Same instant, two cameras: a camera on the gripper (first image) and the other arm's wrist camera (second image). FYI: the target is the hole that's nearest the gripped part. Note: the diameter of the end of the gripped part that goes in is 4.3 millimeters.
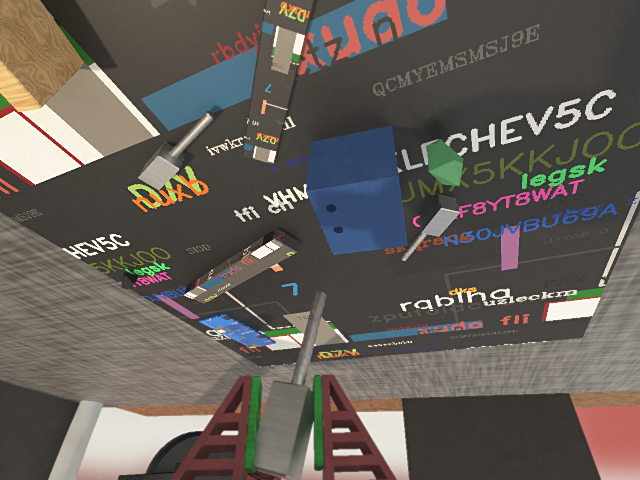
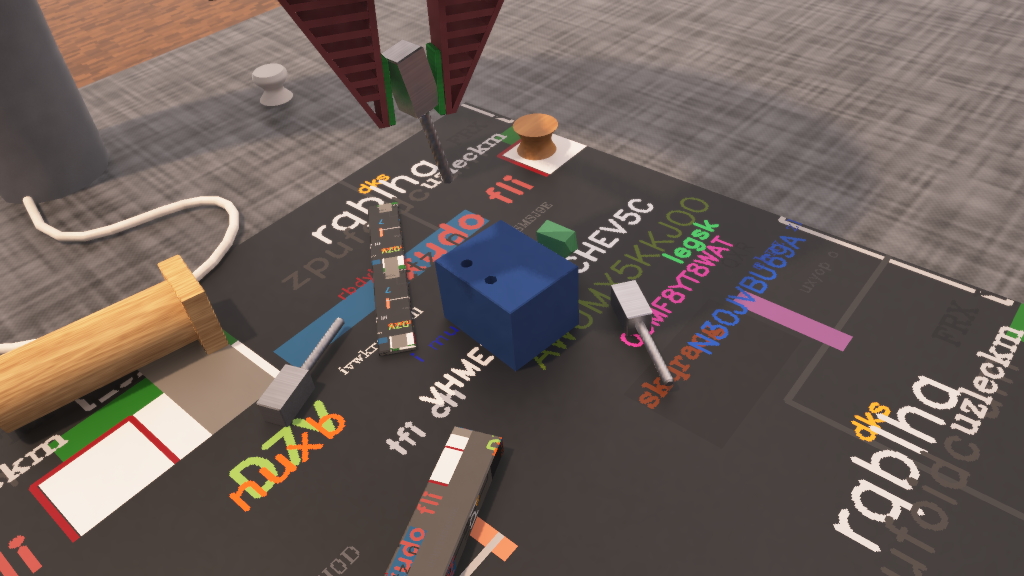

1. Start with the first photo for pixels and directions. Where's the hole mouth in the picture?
[330, 208]

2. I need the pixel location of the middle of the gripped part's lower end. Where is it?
[321, 292]

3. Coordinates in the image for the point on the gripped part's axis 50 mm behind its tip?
[282, 444]

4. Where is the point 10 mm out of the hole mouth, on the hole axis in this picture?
[330, 225]

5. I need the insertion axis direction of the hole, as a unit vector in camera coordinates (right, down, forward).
[0.05, -0.79, 0.61]

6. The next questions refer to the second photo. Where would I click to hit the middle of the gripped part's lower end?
[448, 181]

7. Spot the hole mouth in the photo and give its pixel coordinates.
[466, 263]

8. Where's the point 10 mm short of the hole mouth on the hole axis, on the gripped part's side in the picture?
[464, 245]

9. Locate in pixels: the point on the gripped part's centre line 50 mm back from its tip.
[406, 69]

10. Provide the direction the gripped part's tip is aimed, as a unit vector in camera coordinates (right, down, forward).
[0.24, 0.67, 0.70]

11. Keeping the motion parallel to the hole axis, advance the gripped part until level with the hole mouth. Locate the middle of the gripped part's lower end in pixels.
[461, 265]

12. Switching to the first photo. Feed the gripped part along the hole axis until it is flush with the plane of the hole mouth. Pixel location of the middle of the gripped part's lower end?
[325, 207]

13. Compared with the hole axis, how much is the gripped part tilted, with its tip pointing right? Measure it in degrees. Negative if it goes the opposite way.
10

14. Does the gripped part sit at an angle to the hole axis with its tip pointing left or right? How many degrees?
Right, 10 degrees

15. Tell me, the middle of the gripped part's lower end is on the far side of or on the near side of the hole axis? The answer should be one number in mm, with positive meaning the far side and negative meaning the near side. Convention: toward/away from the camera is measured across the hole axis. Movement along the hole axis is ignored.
0

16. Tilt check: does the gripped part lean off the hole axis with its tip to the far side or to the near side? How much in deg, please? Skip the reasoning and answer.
Far side, 1 degree

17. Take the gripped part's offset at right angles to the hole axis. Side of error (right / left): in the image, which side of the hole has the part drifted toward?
Left

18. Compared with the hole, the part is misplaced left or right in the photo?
Left

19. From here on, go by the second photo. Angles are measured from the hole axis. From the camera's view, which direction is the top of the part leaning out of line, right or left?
Left

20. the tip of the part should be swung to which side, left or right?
left
